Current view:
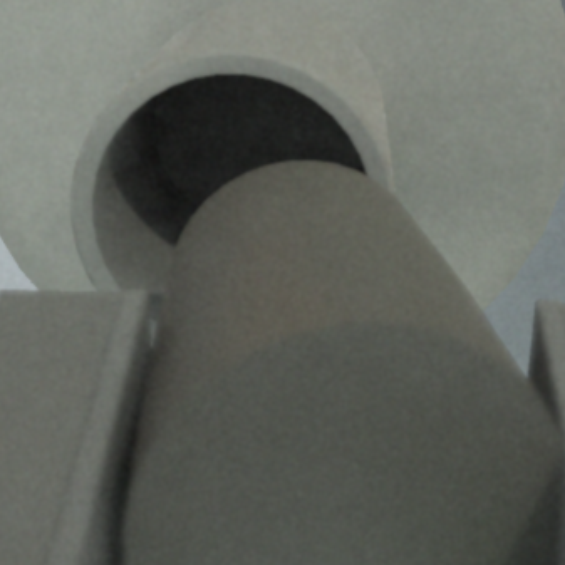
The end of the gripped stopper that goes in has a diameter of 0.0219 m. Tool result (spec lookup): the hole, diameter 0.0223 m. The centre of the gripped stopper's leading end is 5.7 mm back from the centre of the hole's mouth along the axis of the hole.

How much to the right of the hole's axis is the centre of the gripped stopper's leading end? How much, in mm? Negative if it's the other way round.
+6.3
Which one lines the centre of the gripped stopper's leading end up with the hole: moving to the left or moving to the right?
left
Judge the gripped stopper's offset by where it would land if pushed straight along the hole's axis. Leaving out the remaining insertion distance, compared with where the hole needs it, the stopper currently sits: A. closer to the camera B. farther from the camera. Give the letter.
B
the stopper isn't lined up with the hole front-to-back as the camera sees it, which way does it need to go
forward, toward the camera
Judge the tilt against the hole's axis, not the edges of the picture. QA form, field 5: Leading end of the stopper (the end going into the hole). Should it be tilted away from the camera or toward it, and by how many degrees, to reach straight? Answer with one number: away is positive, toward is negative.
2°
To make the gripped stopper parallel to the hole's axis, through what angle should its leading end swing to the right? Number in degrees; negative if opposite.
+8
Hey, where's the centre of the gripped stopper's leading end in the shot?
(299, 285)
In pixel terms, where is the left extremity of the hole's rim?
(94, 181)
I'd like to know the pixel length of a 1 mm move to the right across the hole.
12.6
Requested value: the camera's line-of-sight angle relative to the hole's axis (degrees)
18 degrees
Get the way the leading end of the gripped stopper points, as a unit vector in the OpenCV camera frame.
[-0.13, -0.21, 0.97]
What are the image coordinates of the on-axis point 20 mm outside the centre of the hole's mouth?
(201, 305)
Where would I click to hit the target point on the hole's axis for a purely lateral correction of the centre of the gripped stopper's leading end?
(224, 233)
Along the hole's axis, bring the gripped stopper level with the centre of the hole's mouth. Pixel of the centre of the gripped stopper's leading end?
(302, 259)
